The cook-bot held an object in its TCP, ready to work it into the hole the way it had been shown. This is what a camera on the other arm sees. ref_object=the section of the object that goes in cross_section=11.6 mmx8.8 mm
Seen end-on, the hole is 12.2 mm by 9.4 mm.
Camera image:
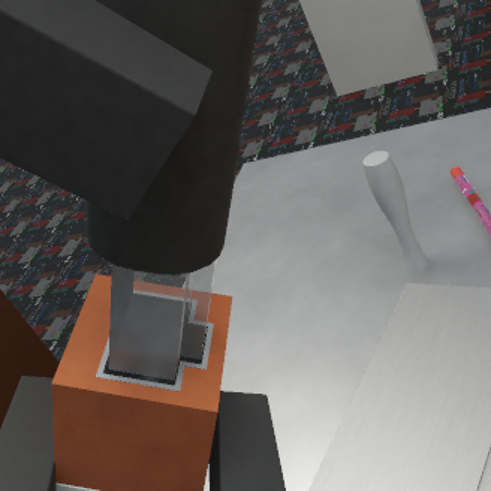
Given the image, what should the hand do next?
It's lined up and straight, so push it straight in.
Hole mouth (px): [150, 335]
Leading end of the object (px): [152, 334]
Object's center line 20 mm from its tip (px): [165, 172]
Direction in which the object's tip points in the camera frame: [-0.10, 0.82, 0.56]
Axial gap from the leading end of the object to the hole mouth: 0 mm
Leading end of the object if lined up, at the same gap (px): [150, 334]
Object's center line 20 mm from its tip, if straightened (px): [165, 172]
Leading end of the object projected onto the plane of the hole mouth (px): [152, 335]
